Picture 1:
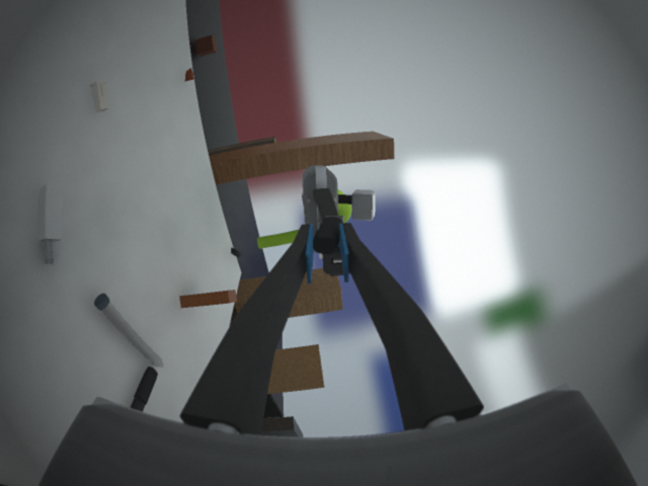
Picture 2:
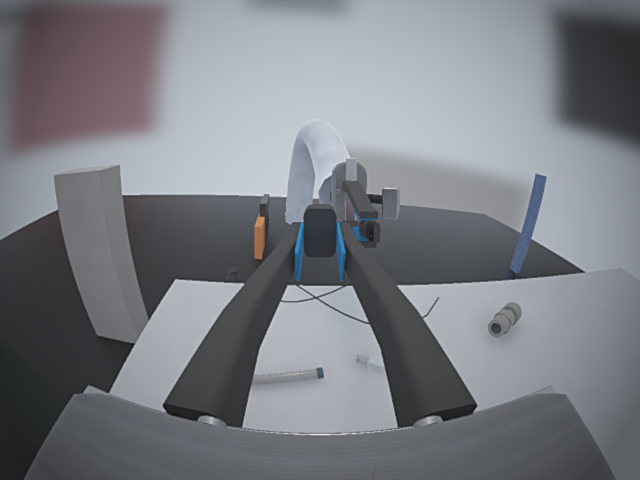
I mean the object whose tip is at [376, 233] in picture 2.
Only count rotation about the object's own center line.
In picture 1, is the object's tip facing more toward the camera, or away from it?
away

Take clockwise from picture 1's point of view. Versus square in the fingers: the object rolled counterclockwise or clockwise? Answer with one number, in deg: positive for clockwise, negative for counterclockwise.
0
